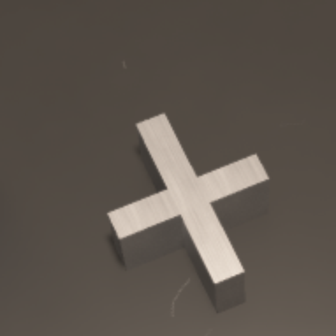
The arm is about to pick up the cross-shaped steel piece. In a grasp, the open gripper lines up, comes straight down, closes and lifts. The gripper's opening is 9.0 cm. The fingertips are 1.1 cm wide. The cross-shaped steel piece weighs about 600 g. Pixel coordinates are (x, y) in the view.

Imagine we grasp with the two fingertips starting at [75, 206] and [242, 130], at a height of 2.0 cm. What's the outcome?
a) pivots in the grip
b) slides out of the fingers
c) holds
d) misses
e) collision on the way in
c
